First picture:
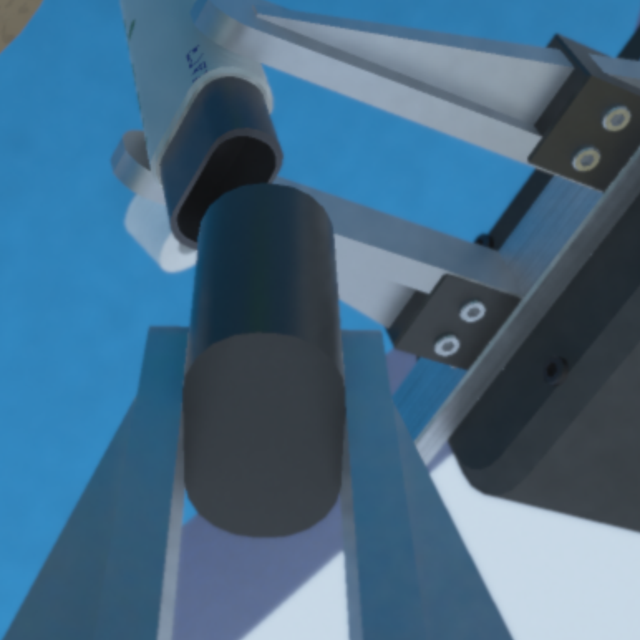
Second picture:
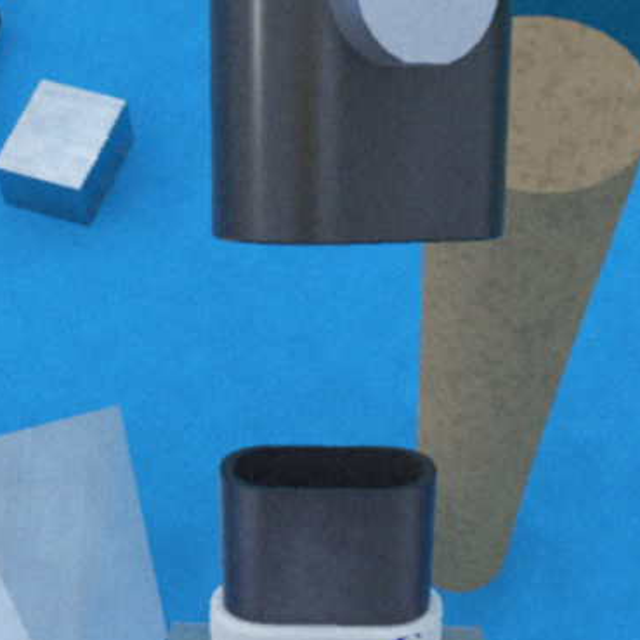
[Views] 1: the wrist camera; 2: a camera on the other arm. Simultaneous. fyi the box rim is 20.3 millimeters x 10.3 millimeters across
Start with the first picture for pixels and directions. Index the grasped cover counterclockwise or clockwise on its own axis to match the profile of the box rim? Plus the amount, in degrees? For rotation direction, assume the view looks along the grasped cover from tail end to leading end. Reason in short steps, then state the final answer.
Across its leading end, its midline runs from [199, 276] to [332, 279]
Matched to the box rim, that would run from [206, 250] to [323, 305]
So it's rolled about 28° counterclockwise
Answer: Clockwise, 28 degrees
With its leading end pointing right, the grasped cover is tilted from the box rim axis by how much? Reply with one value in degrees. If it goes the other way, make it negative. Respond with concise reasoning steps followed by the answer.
Leading end at [265, 277]
30 mm back along its center line: [263, 438]
If it were straight, that would be at [315, 456]
The difference has a component of 45.7 px left
At about 9.93 px/mm, that's 45.7 / 9.93 = 4.6 mm
Its tail end leans asin(4.6 / 30) = 9° that way, so its leading end points right
Answer: +9
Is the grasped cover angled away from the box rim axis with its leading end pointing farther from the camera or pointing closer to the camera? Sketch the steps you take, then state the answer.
If it were straight, the grasped cover would be seen about 39° from end-on
It's seen about 32° from end-on
Its tail end leans 39 - 32 = 7° closer to the camera, so its leading end points farther from the camera
Answer: Farther
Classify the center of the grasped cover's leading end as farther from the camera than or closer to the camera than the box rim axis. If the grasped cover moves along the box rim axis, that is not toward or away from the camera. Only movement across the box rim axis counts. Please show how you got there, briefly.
The first picture: leading end at [265, 277], box rim at [226, 191]
The second picture: leading end at [360, 237], box rim at [328, 467]
Let g be the gap along the axis, d the offset away from the first picture's camera, and s the offset to the right in the first picture
s ≈ 2.0 mm
In the first picture it looks 11.2 mm out along the axis: 0.57 g + 0.82 d - 0.01 s = 11.2
In the second picture it looks 19.9 mm out along the axis: 0.91 g - 0.27 d - 0.31 s = 19.9
Solving: g = 22.1 mm, d = -1.7 mm
Answer: Closer
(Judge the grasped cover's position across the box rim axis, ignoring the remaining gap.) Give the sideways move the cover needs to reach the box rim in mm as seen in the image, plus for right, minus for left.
-2.0 mm
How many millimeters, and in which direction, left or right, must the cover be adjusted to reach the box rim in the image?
2.0 mm, left
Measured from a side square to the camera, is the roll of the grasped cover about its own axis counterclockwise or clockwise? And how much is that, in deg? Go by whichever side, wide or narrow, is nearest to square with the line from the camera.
0 degrees
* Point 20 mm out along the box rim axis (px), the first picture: [249, 281]
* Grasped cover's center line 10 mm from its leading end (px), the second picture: [361, 117]
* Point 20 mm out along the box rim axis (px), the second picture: [330, 259]
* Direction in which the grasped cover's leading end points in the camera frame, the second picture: [-0.01, 0.97, 0.25]
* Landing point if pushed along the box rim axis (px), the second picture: [354, 469]
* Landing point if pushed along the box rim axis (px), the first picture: [237, 178]
